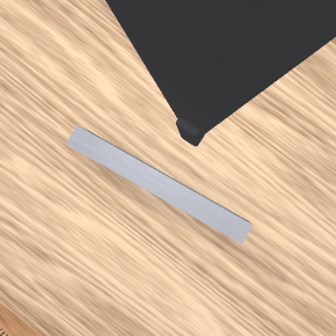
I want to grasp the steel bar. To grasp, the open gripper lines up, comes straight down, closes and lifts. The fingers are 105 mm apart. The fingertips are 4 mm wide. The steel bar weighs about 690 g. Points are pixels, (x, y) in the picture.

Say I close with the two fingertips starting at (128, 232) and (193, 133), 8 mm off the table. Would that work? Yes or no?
Yes
